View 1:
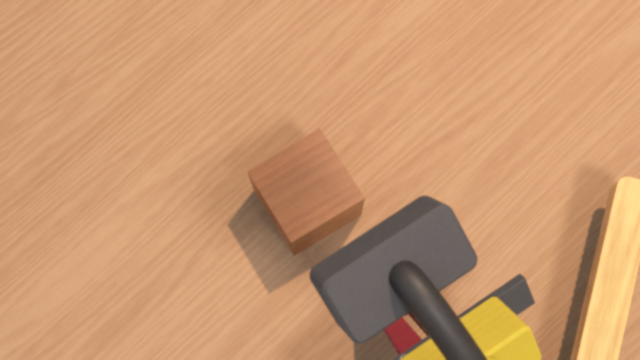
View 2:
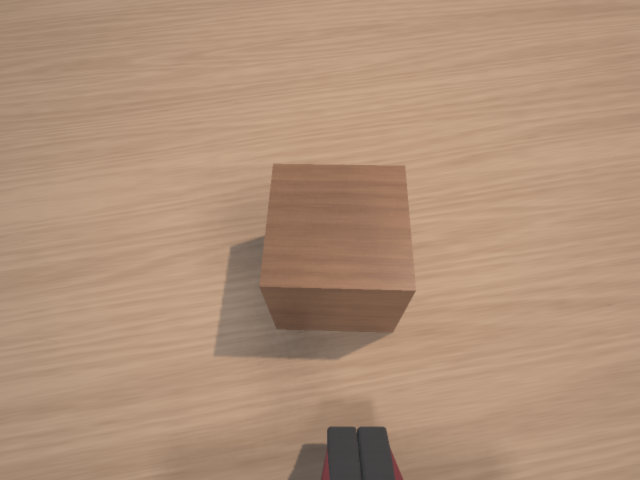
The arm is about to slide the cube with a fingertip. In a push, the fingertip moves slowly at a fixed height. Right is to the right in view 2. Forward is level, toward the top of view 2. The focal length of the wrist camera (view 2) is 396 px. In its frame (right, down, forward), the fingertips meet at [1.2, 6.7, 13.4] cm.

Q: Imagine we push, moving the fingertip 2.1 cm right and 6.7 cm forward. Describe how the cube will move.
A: It slides, and turns counterclockwise by about 40° (seen from above).
